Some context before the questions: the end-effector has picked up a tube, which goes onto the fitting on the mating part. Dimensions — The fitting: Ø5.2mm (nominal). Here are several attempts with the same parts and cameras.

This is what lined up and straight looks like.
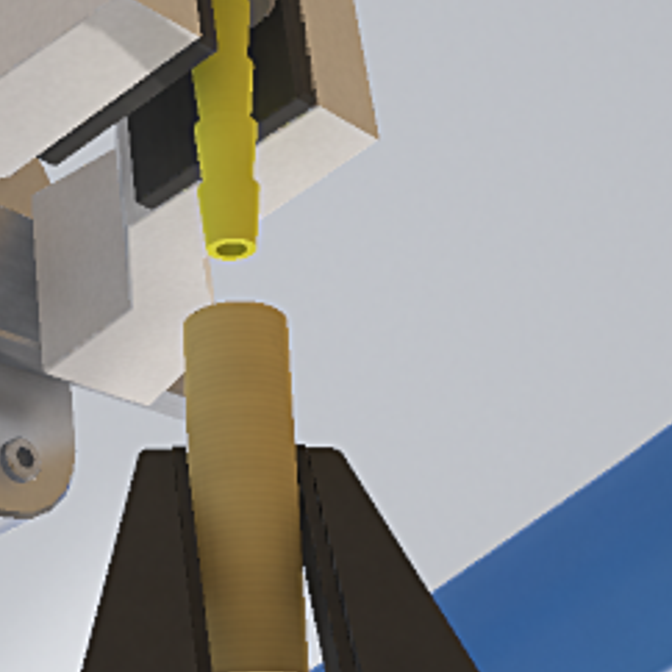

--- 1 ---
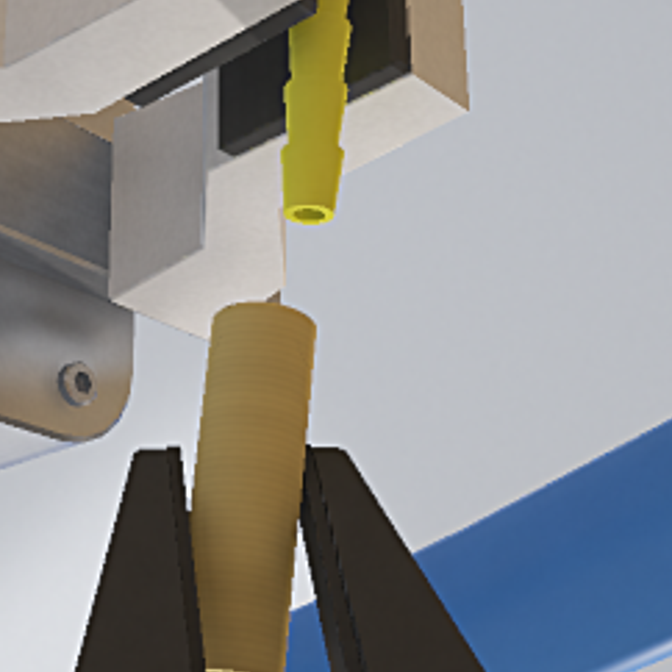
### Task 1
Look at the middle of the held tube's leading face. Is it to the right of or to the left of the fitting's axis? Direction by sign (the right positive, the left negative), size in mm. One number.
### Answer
-3.0
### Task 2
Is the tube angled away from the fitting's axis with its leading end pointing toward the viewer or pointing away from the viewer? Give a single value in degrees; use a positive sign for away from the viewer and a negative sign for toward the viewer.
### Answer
4.7
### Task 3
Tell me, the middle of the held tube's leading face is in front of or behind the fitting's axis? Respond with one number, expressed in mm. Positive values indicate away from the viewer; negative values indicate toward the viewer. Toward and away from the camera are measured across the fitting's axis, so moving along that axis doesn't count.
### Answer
-0.4
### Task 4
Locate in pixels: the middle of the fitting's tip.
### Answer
[308, 215]
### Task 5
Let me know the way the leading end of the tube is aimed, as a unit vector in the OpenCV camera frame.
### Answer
[0.13, -0.94, 0.31]

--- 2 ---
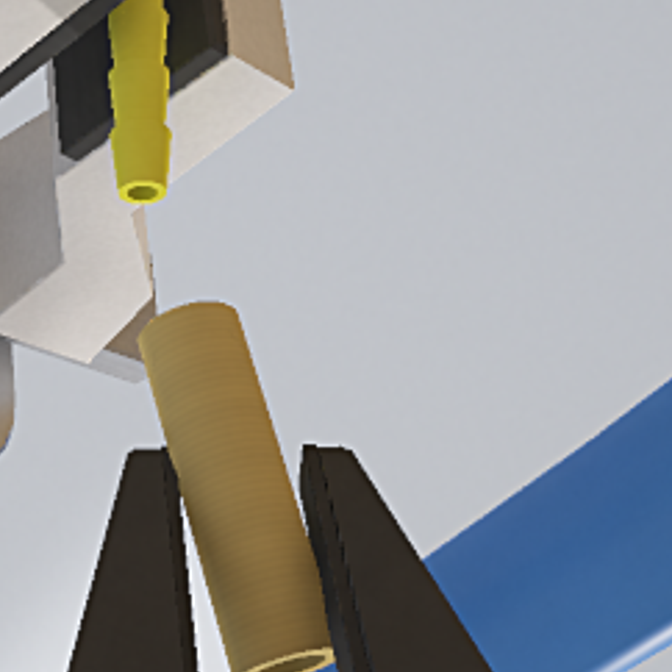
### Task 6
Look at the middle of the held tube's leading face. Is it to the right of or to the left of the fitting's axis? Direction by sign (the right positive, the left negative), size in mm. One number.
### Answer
3.3
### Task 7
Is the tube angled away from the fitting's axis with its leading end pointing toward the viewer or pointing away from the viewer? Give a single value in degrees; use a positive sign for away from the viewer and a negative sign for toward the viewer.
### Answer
3.5
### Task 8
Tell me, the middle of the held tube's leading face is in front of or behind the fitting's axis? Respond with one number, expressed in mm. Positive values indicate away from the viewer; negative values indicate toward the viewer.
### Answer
-0.4
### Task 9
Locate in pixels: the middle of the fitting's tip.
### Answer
[142, 193]
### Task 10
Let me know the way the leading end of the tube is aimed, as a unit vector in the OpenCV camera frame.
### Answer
[-0.25, -0.90, 0.37]

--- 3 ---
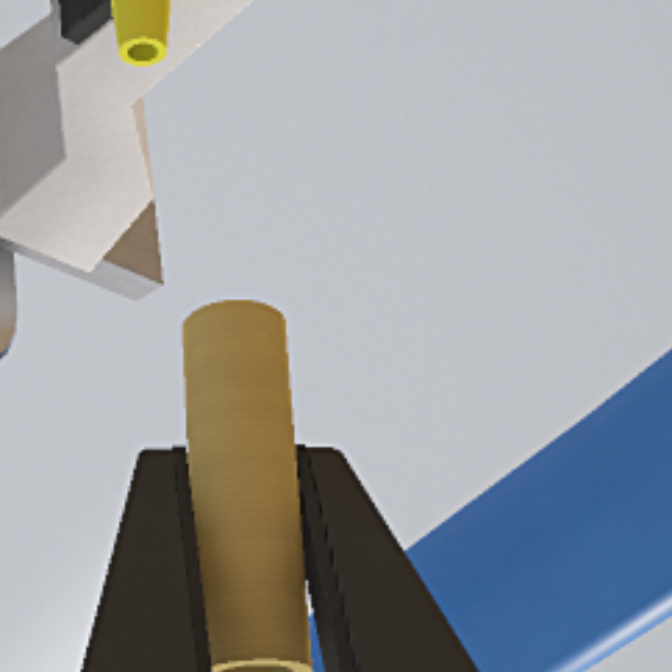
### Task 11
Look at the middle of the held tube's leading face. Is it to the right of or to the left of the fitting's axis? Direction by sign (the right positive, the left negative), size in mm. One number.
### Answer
6.5
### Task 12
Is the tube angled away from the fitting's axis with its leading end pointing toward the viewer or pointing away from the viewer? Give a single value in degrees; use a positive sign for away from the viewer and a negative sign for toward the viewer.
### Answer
3.5
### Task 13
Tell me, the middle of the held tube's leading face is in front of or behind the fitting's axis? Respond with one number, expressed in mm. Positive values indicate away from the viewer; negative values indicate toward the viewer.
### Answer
2.6
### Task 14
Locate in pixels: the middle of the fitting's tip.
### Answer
[142, 52]
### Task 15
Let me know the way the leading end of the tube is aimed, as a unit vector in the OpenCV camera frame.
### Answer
[-0.03, -0.92, 0.39]

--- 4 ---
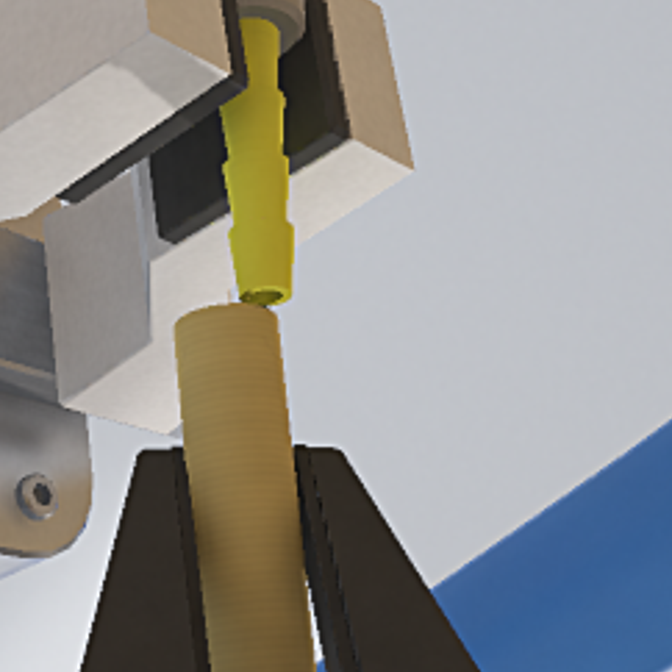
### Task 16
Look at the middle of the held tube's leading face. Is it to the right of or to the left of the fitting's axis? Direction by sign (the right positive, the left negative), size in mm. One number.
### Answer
-3.3
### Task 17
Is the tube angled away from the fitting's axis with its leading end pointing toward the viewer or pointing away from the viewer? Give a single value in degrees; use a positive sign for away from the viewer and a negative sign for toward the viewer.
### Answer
-2.8
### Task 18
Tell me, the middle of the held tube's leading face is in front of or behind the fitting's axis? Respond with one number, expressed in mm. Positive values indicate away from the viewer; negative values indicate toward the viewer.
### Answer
3.2
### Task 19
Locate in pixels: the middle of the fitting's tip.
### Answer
[265, 296]
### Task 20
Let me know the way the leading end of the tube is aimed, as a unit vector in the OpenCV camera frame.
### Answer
[-0.08, -0.96, 0.25]

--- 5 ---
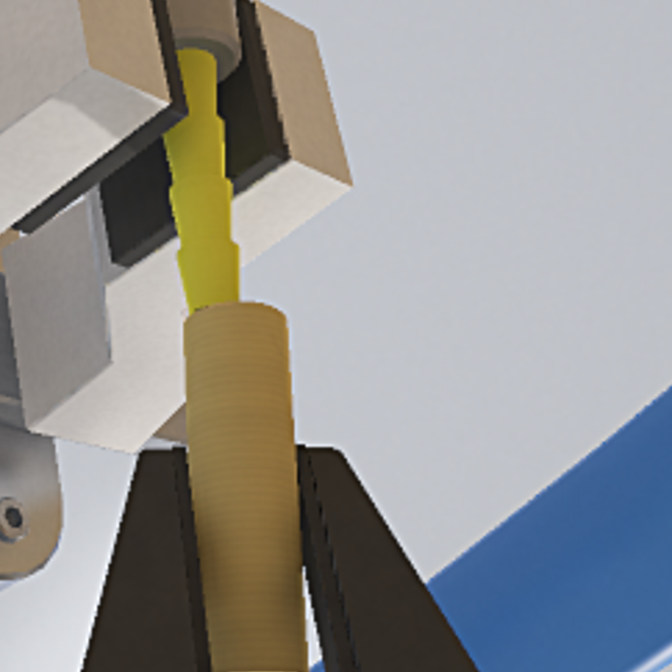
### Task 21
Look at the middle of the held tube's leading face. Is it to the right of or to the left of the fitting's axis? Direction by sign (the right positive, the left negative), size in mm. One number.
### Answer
1.5
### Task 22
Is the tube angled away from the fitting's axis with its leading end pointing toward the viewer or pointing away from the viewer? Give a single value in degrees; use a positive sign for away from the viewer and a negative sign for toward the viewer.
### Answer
0.6
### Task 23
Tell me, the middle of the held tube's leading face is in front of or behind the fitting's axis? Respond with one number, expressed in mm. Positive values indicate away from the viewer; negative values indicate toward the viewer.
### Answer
-0.3
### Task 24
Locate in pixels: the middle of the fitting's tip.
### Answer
[215, 314]
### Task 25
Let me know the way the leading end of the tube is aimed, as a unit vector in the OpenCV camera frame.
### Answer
[-0.02, -0.95, 0.32]

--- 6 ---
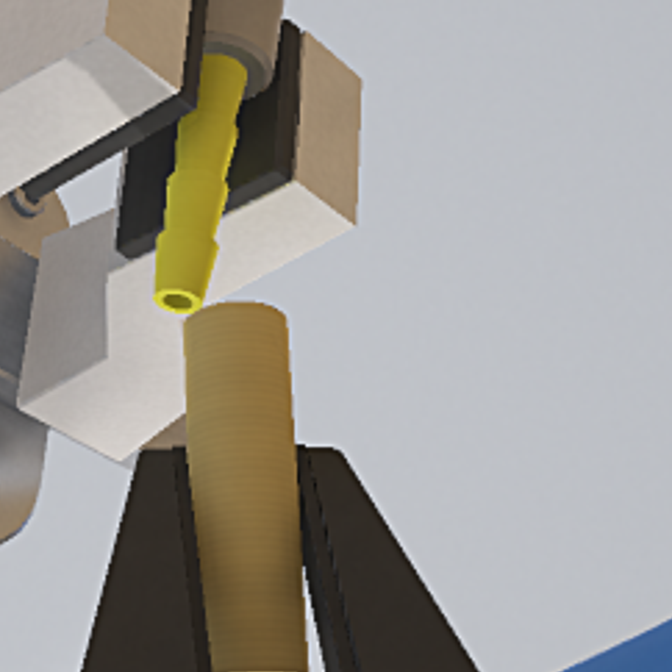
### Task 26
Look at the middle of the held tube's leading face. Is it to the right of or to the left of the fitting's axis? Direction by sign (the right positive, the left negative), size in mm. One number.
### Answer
4.8
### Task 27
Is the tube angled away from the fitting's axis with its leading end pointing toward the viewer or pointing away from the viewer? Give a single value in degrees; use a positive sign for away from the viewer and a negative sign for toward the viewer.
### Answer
-3.6
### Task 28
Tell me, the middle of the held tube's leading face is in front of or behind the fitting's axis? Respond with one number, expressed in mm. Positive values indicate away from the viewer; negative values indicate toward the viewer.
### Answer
-2.4
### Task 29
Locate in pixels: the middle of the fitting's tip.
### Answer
[177, 301]
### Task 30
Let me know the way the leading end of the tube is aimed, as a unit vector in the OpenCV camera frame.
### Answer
[-0.02, -0.95, 0.32]

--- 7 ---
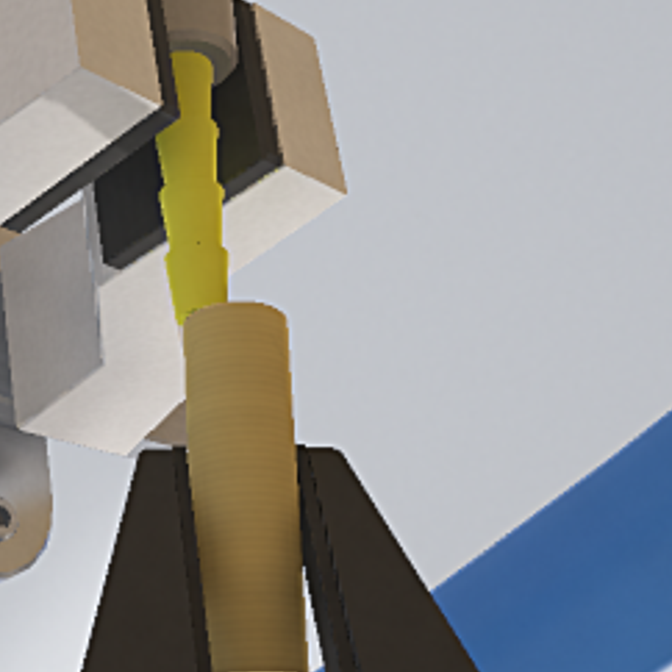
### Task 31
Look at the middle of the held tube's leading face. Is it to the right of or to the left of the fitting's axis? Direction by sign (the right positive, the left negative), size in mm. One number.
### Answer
2.6
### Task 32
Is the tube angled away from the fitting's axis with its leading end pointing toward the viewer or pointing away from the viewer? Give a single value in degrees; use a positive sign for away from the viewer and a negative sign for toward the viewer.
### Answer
0.4
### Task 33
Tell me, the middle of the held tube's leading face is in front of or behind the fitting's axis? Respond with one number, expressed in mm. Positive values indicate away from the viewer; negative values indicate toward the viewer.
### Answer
0.3
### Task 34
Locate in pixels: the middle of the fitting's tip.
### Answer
[201, 318]
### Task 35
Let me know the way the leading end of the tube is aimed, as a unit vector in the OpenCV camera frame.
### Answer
[-0.02, -0.95, 0.32]
